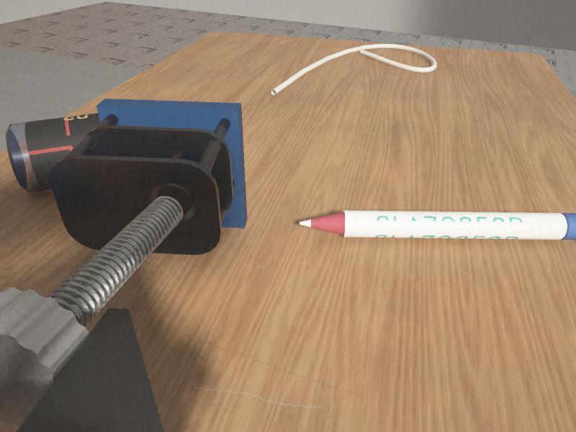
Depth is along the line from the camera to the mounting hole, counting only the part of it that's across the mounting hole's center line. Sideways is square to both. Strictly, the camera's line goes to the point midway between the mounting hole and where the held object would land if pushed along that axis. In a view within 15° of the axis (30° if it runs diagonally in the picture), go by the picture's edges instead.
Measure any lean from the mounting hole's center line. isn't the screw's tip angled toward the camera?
no
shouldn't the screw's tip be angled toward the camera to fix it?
yes
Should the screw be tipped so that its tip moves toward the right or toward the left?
Its tip should move toward the left.
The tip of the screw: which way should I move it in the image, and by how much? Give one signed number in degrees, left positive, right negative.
10°
